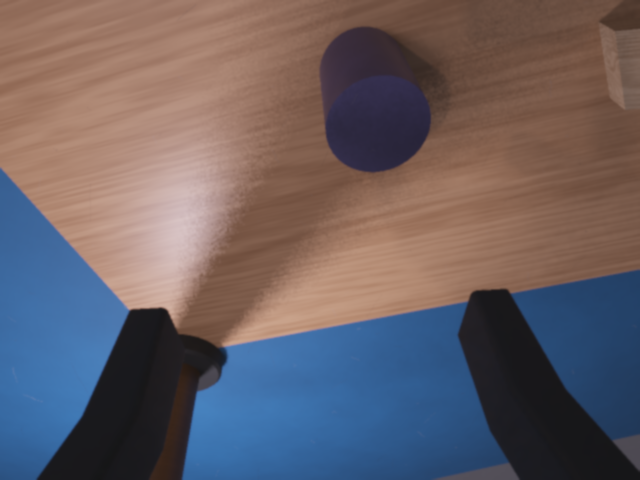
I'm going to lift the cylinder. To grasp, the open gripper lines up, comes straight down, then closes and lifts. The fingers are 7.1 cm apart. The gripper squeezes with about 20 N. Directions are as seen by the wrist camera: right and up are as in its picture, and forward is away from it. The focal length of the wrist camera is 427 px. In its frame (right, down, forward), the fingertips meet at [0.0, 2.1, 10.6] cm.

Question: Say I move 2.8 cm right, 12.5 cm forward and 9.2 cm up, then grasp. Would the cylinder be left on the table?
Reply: No

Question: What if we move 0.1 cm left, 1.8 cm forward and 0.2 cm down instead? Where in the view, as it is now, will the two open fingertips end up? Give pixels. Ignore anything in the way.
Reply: [195, 323] and [438, 310]

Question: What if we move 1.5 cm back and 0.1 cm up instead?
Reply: [153, 343] and [487, 325]

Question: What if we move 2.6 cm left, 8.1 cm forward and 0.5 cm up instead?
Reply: [180, 279] and [342, 271]
